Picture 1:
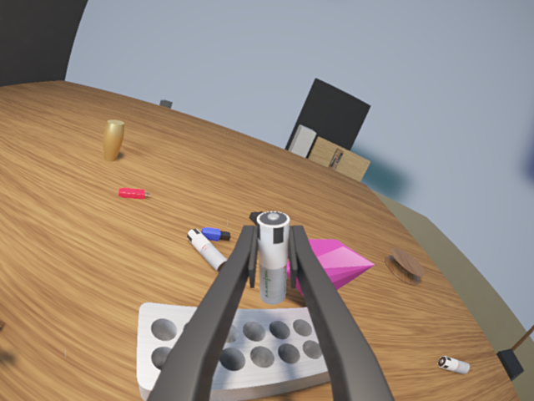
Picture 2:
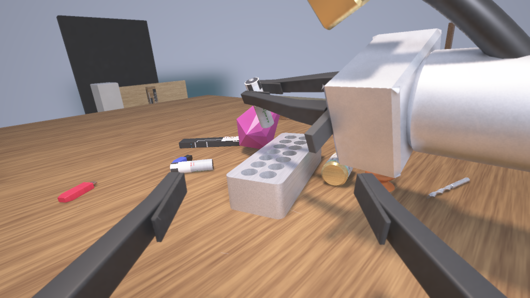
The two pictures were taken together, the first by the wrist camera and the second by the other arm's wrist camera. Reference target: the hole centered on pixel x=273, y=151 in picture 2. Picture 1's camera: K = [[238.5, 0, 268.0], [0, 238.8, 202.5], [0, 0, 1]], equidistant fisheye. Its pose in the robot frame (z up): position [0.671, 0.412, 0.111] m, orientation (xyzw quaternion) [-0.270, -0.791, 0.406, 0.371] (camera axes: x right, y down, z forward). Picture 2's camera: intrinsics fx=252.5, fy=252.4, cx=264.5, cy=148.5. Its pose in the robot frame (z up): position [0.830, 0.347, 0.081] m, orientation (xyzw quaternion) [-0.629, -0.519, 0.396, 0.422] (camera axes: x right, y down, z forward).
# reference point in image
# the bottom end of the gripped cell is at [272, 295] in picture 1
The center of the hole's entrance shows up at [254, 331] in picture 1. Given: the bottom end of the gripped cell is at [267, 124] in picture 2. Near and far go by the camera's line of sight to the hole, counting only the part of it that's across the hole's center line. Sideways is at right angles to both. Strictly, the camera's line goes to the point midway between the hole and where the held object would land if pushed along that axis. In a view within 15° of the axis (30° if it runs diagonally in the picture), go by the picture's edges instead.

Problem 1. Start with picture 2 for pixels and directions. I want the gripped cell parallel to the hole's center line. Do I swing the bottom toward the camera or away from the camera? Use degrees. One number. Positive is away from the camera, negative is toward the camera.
-16

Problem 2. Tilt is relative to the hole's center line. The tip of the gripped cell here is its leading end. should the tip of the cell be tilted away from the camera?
no

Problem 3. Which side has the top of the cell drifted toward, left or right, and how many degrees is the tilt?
Left, 15°

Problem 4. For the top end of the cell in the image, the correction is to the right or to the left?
right

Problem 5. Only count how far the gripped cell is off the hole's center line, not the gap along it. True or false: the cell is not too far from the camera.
False

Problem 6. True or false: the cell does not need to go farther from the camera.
True

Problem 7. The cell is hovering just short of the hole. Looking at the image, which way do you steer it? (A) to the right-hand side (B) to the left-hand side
A

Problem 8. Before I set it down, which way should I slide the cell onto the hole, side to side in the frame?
Right
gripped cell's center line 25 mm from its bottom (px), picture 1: [272, 262]
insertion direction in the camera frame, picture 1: [-0.37, 0.84, 0.40]
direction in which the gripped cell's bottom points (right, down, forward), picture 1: [0.00, 0.90, 0.43]
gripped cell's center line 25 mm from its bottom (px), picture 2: [260, 103]
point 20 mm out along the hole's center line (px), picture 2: [272, 133]
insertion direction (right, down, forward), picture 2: [0.06, 0.94, 0.33]
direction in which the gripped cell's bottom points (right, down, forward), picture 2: [0.31, 0.77, 0.56]
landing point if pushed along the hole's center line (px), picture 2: [269, 150]
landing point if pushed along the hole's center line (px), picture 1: [255, 323]
